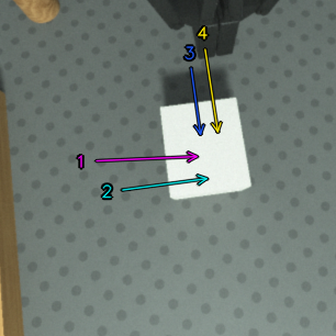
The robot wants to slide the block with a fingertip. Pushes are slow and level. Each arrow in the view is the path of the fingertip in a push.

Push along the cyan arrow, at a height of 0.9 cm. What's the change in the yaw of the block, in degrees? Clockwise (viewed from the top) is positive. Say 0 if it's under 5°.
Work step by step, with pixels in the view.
The push goes from [122, 190] to [206, 178].
In the view, it goes mostly right.
The center of mass is at [203, 151].
The push's line passes below the center of mass.
Pushing right, below the center of mass, turns it counterclockwise.
Answer: -30
